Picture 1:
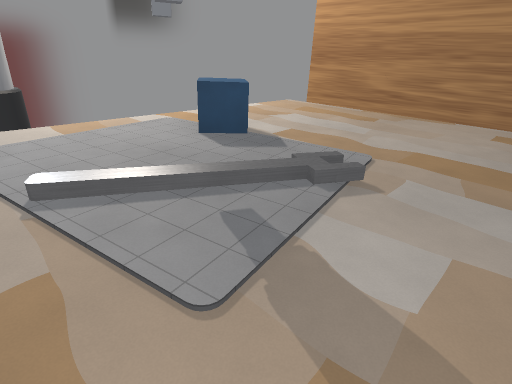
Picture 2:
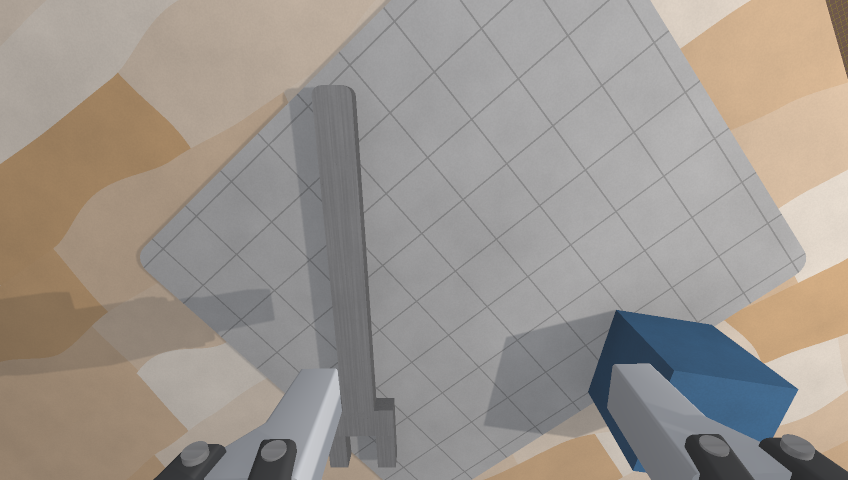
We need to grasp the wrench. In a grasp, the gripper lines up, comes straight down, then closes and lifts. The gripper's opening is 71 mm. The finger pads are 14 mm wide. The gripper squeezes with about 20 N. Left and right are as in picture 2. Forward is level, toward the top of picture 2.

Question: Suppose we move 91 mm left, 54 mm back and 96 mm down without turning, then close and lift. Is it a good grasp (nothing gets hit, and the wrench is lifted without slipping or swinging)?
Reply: No
